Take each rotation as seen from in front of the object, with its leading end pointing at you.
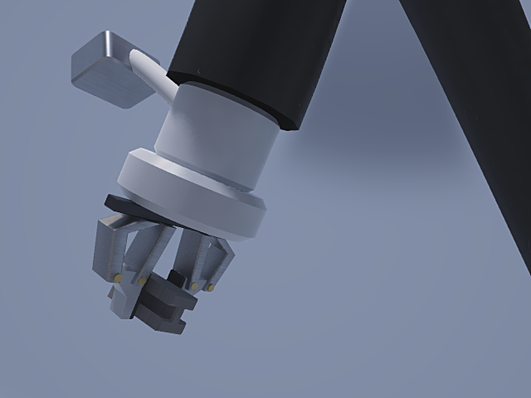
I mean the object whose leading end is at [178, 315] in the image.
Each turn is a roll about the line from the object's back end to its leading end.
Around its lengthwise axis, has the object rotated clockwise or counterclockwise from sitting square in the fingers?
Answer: Clockwise
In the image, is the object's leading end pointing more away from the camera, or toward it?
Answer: Toward
